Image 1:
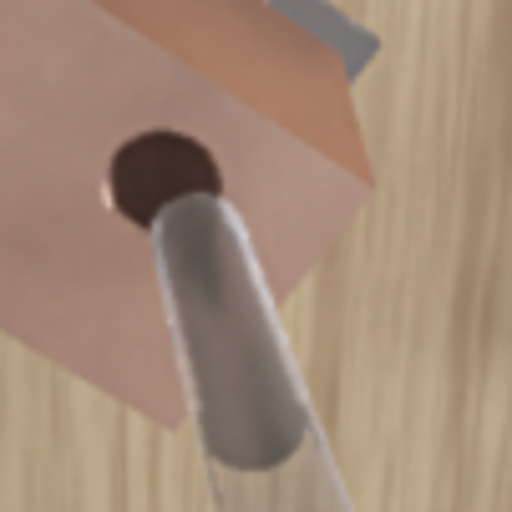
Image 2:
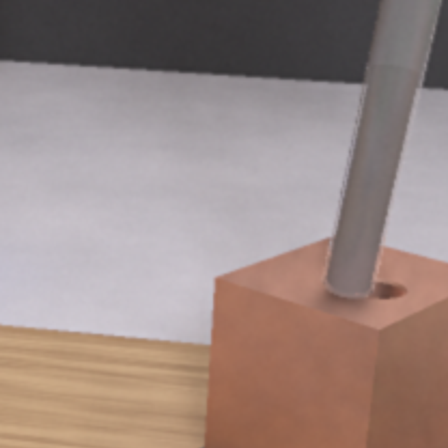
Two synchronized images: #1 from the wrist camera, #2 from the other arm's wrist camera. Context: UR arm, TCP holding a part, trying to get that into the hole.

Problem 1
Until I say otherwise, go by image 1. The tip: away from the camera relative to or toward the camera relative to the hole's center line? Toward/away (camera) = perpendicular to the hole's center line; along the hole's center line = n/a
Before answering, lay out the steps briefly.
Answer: Image 1: tip at (196, 234), hole at (162, 184)
Image 2: tip at (346, 288), hole at (374, 287)
Let g be the gap along the axis, d the offset away from image 1's camera, and s the offset to the right in image 1
s ≈ 4.4 mm
In image 1 it looks 6.3 mm out along the axis: 0.42 g + 0.91 d - 0.02 s = 6.3
In image 2 it looks -0.8 mm out along the axis: 0.95 g - 0.04 d - 0.32 s = -0.8
Solving: g = 0.9 mm, d = 6.6 mm
Final answer: Away

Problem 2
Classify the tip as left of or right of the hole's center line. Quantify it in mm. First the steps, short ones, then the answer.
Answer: Tip at (196, 234), hole at (162, 184)
Gap along the axis ≈ 0.9 mm
Pushed straight in, it lands at (196, 231)
Its miss has a component of 34.4 px right
Scale that way ≈ 7.82 px/mm
Offset = 34.4 / 7.82 = 4.4 mm
Final answer: Right, 4.4 mm

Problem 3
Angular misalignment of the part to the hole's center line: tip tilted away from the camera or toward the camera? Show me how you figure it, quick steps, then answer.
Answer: If it were straight, the part would be seen about 27° from end-on
It's seen about 22° from end-on
Its tail end leans 27 - 22 = 5° toward the camera, so its tip points away from the camera
Final answer: Away

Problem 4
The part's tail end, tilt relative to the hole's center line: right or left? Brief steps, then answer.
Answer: Tip at (196, 234)
50 mm back along its center line: (251, 414)
If it were straight, that would be at (203, 456)
The difference has a component of 48.1 px right
At about 9.98 px/mm, that's 48.1 / 9.98 = 4.8 mm
Its tail end leans asin(4.8 / 50) = 6° that way, so its tip points left
Final answer: Right

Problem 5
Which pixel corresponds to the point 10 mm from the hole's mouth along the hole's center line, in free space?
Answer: (161, 219)

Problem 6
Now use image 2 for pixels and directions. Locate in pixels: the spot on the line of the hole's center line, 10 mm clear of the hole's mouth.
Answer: (378, 248)

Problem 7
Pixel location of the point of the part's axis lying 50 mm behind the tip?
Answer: (392, 83)

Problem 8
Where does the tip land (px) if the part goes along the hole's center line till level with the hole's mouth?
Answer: (346, 291)

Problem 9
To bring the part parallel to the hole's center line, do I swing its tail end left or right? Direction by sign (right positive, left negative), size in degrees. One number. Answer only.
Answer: -6

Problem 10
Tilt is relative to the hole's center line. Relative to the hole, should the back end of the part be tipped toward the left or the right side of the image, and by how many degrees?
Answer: Toward the left side, 6 degrees
